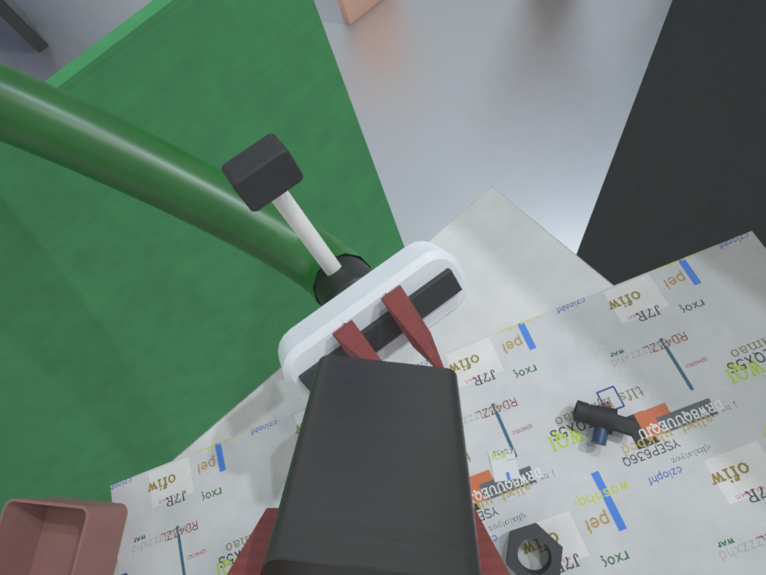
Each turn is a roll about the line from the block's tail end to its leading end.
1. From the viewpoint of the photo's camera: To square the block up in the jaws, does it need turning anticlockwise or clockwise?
anticlockwise
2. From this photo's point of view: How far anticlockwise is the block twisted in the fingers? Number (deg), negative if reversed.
-6
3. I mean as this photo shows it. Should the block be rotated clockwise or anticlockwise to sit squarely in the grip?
anticlockwise
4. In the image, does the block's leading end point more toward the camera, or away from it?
away
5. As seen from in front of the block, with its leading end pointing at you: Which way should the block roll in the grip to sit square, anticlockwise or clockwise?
clockwise
